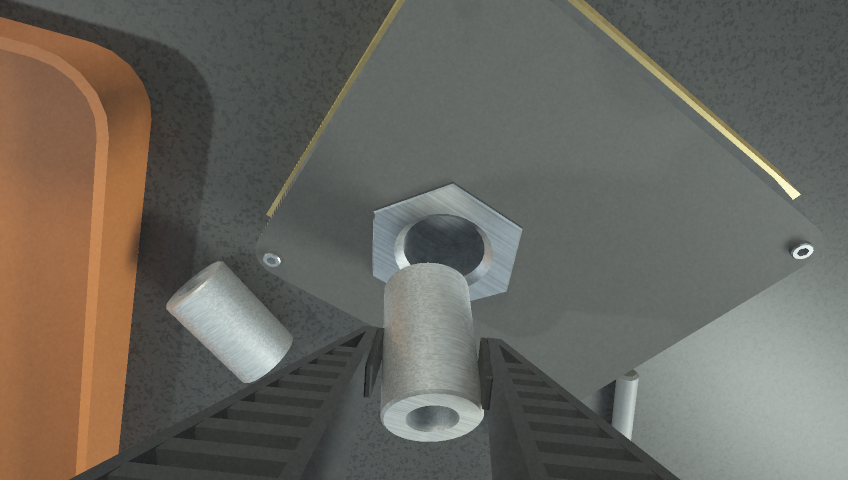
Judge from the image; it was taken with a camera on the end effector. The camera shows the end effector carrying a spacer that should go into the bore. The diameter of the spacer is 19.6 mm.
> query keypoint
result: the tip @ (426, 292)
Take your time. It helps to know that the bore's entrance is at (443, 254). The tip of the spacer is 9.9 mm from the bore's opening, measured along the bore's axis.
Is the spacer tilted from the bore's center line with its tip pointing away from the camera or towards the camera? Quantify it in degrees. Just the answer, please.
5° towards
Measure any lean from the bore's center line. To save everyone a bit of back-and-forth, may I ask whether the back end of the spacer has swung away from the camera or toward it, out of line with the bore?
Away
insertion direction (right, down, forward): [0.09, -0.61, 0.78]
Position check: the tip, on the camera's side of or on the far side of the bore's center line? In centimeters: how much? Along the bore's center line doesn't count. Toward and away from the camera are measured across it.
0.37 cm to the far side
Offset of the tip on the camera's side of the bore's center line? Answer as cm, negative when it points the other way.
-0.37
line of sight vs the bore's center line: 40°
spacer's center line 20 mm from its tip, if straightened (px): (418, 360)
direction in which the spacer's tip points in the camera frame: [-0.03, -0.68, 0.73]
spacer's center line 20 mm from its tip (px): (429, 366)
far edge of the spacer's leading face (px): (423, 318)
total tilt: 9°
